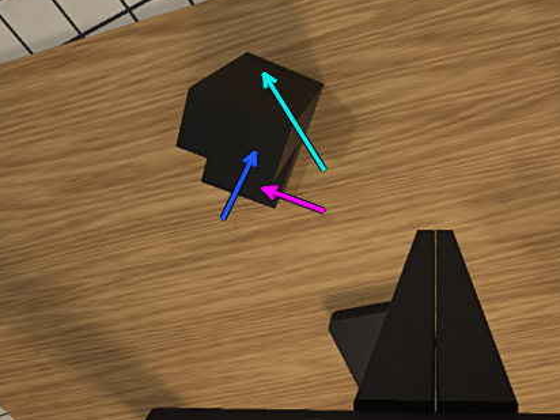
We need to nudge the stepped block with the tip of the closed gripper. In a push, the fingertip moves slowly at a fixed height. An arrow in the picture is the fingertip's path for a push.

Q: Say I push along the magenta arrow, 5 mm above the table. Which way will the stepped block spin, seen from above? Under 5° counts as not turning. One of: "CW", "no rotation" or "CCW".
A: CW
